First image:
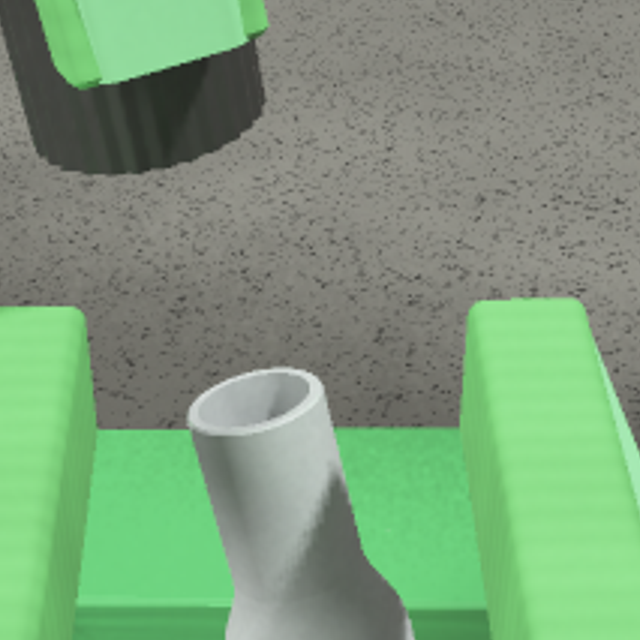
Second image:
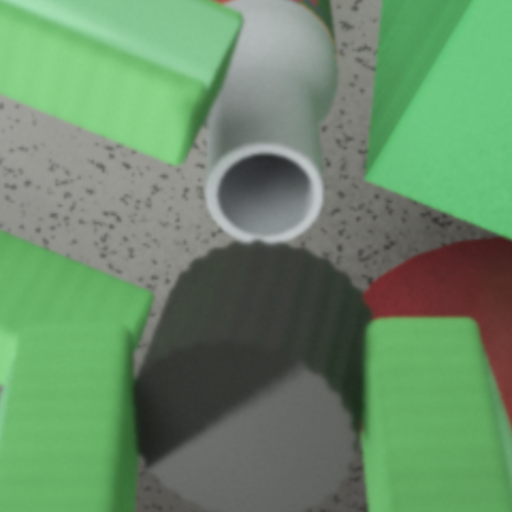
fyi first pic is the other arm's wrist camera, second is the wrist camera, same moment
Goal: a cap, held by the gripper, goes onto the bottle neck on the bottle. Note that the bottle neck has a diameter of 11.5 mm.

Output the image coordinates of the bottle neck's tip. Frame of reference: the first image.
(253, 399)
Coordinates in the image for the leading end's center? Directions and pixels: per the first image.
(149, 117)
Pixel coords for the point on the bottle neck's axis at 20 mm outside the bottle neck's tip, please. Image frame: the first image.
(193, 169)
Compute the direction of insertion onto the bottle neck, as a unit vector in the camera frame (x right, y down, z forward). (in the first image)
[0.22, 0.89, 0.41]
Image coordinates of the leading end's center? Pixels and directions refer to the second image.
(270, 329)
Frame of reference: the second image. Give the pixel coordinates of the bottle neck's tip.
(265, 195)
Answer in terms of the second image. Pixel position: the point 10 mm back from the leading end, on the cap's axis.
(248, 405)
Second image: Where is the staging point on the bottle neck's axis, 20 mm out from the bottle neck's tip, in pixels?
(269, 316)
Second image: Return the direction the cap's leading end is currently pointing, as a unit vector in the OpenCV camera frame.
[0.16, -0.62, 0.77]
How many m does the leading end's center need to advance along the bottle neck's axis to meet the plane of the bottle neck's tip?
0.0248 m
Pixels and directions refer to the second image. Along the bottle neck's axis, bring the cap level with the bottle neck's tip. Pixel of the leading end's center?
(265, 175)
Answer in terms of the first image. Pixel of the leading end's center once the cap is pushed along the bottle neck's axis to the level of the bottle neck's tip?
(228, 407)
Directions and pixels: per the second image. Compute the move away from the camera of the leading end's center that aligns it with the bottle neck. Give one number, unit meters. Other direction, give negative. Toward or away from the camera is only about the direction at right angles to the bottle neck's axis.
0.0022
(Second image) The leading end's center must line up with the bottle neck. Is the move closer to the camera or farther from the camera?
Farther
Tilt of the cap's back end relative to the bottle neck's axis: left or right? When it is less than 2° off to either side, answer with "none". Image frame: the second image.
Left
